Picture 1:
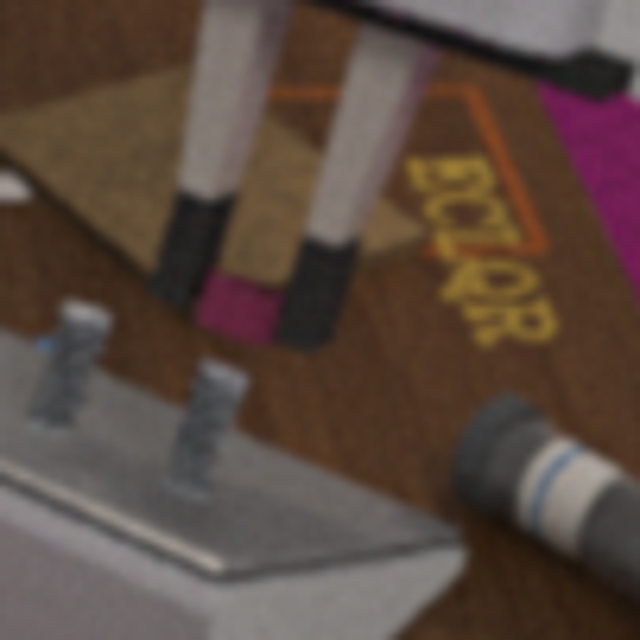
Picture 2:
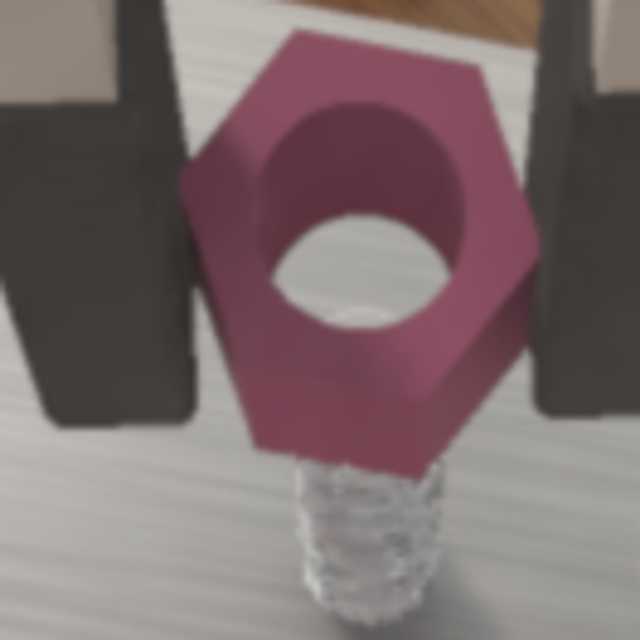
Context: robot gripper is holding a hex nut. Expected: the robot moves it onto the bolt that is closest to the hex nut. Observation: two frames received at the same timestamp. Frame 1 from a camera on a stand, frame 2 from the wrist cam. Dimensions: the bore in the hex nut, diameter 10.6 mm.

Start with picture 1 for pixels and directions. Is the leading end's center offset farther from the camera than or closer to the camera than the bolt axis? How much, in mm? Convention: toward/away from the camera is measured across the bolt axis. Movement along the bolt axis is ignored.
0 mm

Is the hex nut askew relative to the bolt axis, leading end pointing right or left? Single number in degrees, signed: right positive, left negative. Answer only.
0

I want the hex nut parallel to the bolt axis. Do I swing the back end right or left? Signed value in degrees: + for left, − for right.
0

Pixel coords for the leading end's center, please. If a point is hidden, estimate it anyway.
[236, 330]

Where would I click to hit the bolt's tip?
[223, 370]

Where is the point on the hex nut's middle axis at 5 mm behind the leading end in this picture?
[244, 303]

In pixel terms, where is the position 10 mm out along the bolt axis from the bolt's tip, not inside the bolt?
[240, 316]

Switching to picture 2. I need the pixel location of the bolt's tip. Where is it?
[366, 392]

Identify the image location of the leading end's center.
[362, 318]

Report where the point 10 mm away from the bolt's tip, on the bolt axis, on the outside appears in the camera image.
[363, 288]

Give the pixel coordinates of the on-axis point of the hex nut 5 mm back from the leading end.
[361, 260]

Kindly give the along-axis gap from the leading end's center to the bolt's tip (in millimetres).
7

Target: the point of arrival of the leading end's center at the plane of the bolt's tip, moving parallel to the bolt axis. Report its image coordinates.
[364, 393]

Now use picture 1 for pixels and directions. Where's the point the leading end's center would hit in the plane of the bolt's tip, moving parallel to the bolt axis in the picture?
[223, 370]
